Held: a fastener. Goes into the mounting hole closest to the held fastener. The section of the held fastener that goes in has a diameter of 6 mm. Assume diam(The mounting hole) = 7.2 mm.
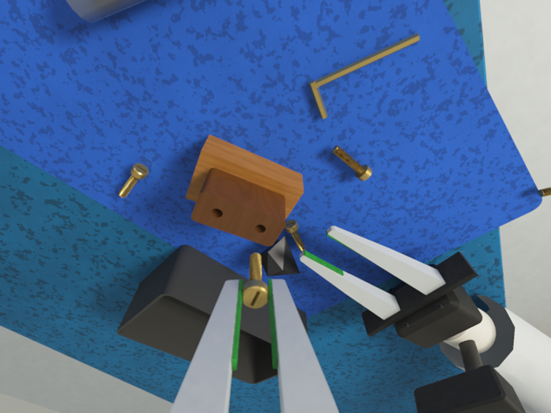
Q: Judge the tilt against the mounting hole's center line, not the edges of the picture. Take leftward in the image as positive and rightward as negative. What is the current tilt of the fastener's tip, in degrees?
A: 3°
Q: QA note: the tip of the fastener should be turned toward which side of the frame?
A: Right
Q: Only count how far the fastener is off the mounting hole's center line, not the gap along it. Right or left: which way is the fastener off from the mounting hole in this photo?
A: It's off to the left.
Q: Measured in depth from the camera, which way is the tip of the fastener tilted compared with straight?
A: Away from the camera
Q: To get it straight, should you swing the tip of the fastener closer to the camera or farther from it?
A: closer
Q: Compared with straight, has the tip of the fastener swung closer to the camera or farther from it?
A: farther
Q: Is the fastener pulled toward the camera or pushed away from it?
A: pulled
